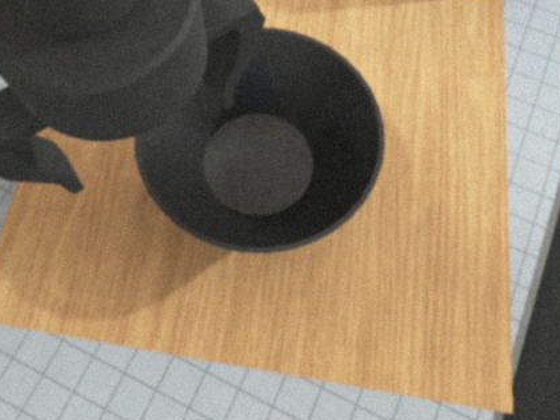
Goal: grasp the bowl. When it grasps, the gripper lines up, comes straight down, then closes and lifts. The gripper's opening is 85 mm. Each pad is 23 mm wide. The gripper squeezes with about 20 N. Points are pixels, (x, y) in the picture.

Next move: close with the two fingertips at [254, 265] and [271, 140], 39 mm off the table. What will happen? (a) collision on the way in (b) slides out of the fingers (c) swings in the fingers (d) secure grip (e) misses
c
